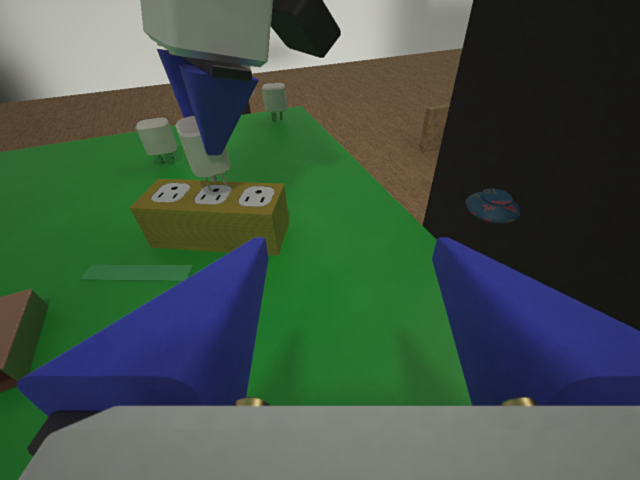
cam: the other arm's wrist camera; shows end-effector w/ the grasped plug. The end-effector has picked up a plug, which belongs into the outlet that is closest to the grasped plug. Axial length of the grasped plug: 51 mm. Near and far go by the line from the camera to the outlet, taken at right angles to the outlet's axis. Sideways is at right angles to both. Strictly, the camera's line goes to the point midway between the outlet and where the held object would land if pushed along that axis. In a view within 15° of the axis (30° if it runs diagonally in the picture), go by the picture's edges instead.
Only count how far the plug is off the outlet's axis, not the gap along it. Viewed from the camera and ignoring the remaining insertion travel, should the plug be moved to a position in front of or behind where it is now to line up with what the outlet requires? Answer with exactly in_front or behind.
in_front
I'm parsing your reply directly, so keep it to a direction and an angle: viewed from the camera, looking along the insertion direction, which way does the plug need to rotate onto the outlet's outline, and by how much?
clockwise 36°
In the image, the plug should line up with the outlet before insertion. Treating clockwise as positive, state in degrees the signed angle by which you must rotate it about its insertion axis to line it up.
+36°
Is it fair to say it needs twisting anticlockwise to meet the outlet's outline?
No
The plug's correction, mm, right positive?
-4.7 mm
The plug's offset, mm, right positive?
4.7 mm
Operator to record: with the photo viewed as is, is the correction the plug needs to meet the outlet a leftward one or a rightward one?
Leftward
